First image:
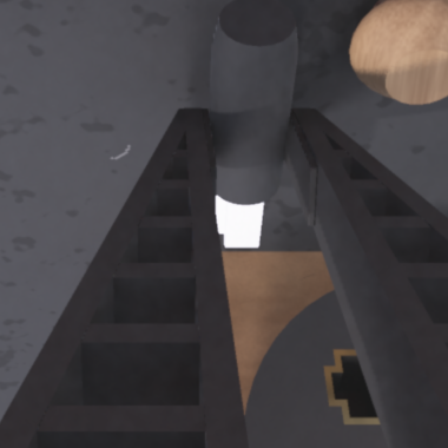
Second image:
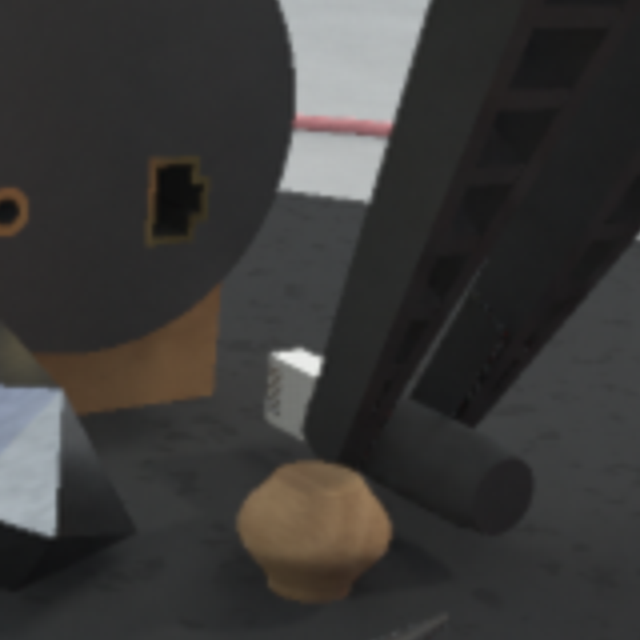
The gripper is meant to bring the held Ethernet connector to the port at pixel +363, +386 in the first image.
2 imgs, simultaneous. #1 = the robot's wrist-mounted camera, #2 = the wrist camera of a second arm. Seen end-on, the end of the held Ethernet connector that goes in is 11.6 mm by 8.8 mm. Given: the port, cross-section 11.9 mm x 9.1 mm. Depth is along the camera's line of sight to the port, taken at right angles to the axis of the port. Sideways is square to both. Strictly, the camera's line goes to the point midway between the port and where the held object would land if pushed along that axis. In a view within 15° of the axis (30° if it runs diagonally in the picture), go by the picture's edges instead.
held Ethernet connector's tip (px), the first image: [239, 223]
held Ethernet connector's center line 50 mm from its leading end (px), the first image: [255, 43]
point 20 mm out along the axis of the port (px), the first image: [383, 331]
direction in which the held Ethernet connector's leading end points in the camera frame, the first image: [0.01, 0.69, 0.72]
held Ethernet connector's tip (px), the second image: [282, 384]
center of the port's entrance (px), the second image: [172, 200]
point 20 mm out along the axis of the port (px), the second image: [242, 230]
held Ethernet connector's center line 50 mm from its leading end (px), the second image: [480, 485]
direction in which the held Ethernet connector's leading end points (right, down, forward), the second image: [-0.58, -0.26, 0.77]
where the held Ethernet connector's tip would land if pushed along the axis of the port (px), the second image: [264, 374]
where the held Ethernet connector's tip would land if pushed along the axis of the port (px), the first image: [238, 239]
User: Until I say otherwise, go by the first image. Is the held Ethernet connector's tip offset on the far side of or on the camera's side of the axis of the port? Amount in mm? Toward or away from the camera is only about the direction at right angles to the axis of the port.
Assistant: far side, 24.7 mm
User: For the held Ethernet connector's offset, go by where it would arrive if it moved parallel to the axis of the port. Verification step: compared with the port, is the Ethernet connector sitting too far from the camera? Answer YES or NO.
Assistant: YES
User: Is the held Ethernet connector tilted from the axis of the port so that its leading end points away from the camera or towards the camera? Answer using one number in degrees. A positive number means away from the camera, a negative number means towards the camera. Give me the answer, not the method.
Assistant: 1
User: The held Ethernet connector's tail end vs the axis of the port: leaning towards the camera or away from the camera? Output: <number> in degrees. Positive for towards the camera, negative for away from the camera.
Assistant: 1
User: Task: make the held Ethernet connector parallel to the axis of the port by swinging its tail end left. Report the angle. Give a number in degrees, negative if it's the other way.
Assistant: 0
